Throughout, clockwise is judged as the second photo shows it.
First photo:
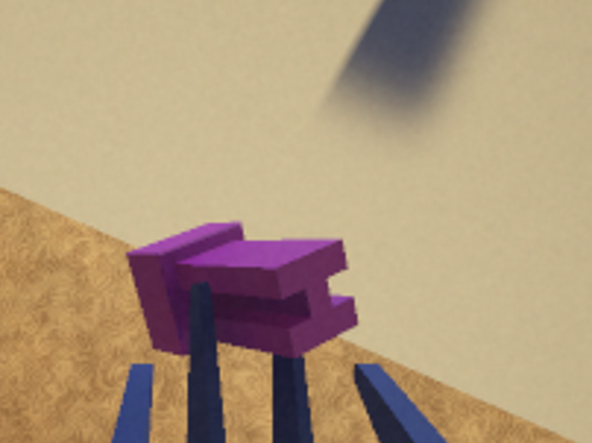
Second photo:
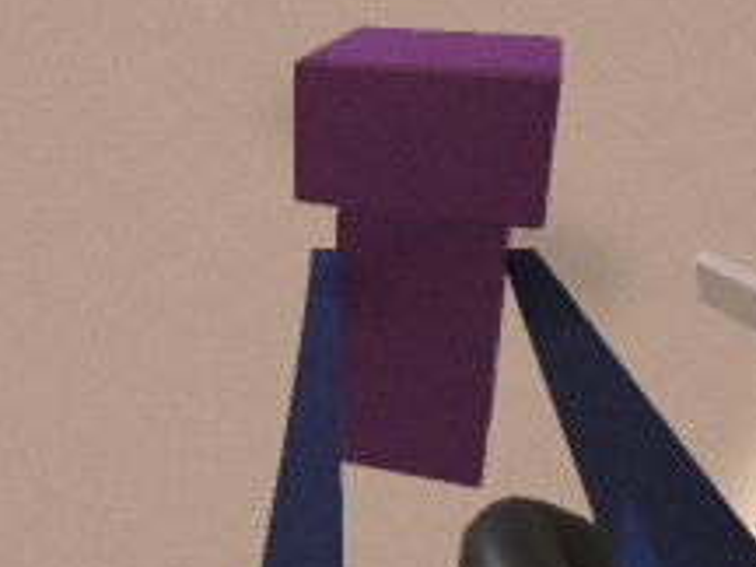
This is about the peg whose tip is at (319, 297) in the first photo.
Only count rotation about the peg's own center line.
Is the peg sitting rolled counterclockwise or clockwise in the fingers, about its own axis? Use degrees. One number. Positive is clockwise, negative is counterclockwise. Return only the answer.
+16
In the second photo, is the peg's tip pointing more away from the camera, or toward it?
away
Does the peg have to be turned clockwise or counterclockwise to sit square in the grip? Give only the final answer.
counterclockwise
